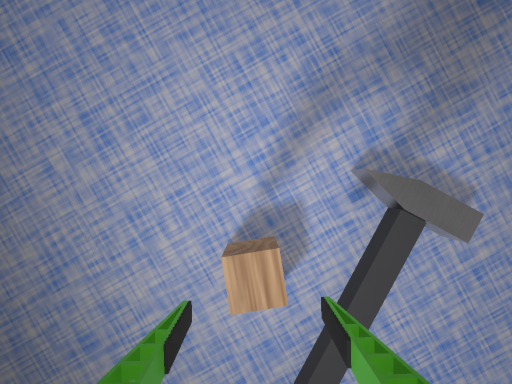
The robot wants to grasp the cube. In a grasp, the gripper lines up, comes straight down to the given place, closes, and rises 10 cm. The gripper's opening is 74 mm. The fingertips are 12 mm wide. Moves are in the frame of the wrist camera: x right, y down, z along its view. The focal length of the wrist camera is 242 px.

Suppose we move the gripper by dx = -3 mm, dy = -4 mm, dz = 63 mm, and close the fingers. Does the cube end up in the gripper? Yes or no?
Yes

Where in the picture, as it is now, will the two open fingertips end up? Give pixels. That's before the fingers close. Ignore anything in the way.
[208, 268] and [297, 265]
